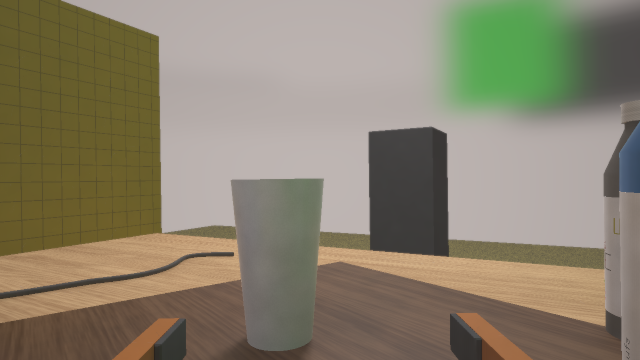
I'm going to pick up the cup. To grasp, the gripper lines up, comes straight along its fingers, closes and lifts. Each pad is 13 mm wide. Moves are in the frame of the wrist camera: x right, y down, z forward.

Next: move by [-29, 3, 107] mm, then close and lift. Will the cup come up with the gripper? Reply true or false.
false

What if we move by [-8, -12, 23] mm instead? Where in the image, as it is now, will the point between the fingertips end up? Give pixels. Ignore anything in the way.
[299, 283]

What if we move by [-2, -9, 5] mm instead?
[313, 304]

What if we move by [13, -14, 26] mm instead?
[350, 276]

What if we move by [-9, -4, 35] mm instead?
[299, 294]

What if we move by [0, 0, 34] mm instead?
[318, 303]

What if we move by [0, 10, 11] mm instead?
[318, 347]
